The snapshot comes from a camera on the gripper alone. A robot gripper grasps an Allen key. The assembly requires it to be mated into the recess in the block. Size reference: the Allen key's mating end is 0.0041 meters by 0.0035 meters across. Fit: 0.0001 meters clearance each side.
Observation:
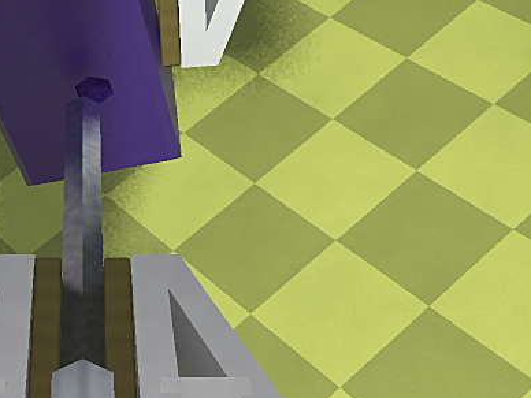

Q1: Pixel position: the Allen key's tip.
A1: (82, 110)

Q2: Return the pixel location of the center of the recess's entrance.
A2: (94, 90)

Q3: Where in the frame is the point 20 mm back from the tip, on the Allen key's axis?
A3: (82, 241)

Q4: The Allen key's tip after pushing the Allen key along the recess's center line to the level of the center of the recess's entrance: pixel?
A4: (81, 86)

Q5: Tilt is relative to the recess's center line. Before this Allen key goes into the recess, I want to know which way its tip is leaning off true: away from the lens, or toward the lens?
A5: Away from the lens

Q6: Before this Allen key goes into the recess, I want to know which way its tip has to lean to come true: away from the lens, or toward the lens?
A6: Toward the lens

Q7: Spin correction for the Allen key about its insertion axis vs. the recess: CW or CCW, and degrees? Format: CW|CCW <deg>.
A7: CCW 15

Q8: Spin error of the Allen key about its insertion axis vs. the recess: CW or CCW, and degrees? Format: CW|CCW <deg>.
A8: CW 15

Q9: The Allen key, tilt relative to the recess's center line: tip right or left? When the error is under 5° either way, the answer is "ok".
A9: ok

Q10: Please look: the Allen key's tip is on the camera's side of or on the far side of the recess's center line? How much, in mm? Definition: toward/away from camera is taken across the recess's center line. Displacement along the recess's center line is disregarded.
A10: Camera's side, 0.6 mm

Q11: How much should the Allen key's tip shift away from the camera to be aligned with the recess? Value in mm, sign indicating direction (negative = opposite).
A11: 0.6

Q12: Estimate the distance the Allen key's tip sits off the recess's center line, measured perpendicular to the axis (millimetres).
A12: 1.5 mm
